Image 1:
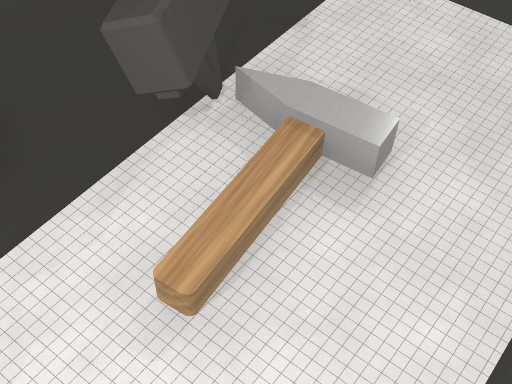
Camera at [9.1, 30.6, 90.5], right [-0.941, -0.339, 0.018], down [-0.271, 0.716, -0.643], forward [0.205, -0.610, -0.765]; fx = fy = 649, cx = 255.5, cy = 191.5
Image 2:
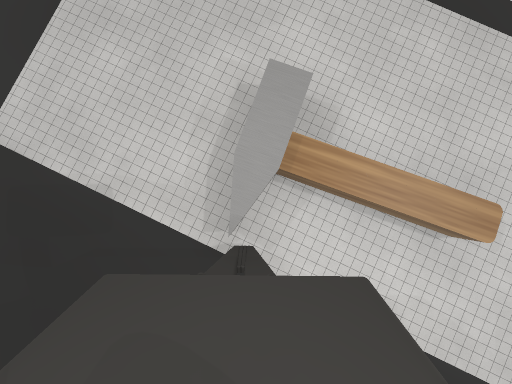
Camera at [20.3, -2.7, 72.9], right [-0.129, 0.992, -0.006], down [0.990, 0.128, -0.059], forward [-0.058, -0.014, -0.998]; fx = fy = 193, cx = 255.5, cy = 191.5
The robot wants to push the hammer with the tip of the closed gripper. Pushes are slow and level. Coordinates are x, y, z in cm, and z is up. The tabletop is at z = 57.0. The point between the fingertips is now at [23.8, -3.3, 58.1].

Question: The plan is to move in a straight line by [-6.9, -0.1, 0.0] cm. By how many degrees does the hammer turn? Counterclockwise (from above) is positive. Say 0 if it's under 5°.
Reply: -28

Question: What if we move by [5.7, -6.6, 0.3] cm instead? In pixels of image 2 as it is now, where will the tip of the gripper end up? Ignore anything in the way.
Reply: [143, 316]

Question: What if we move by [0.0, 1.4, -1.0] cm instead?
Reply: [261, 247]

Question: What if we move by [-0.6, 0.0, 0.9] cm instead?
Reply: [243, 242]

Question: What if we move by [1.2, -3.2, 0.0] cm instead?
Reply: [199, 258]

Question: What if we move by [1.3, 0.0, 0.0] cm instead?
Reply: [241, 265]

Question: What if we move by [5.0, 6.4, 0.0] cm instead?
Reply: [320, 328]
